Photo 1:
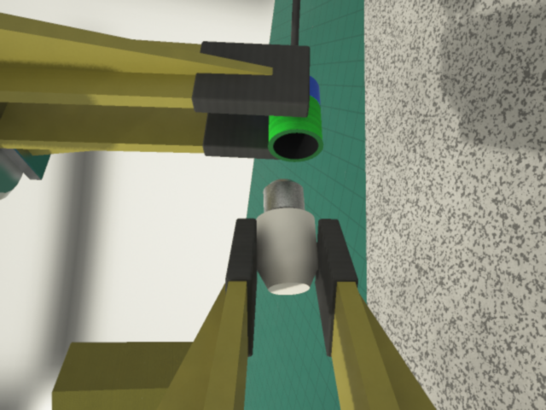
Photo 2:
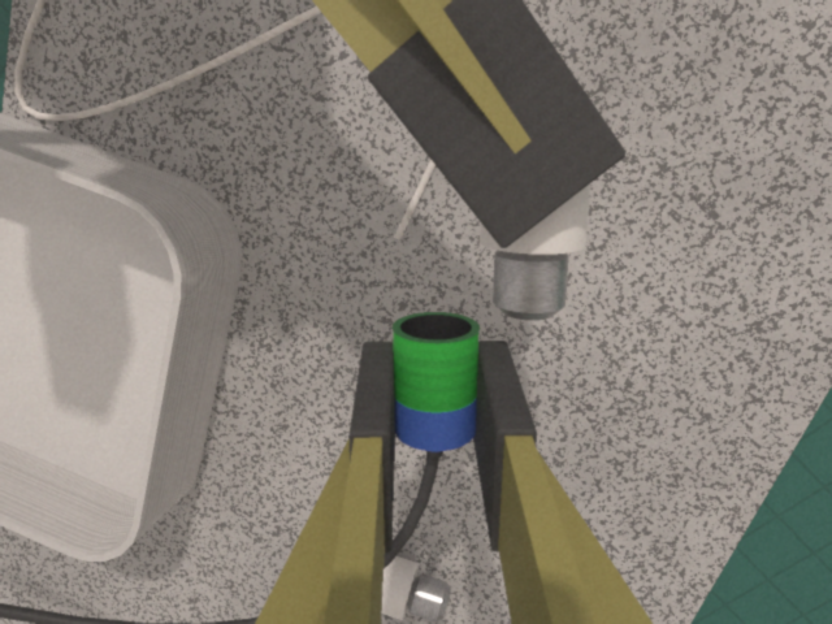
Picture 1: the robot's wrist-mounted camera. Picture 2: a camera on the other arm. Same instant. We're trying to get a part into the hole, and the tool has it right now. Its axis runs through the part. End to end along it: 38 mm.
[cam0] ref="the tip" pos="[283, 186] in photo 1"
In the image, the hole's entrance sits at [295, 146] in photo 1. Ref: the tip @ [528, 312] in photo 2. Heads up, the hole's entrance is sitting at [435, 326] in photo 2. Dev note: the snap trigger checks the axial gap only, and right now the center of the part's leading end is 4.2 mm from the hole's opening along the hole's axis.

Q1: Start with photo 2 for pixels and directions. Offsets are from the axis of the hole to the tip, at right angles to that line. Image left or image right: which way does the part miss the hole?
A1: Image right

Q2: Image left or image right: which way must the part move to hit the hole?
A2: Image left

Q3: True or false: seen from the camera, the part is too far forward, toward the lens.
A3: True

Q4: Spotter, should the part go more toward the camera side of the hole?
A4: No

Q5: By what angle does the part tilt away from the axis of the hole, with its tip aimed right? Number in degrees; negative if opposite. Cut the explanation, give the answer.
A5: 0

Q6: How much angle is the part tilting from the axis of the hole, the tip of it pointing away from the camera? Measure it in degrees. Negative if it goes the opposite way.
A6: -3

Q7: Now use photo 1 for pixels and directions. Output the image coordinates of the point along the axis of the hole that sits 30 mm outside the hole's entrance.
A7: [297, 230]

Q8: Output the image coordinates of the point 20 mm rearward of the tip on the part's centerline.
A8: [285, 237]

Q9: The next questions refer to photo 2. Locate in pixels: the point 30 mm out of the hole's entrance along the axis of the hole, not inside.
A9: [437, 179]

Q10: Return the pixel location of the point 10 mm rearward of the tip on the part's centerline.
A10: [530, 263]

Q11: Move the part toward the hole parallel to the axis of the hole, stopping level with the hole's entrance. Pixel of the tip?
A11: [527, 332]

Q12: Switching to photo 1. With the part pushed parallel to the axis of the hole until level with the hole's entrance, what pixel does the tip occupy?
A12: [282, 175]
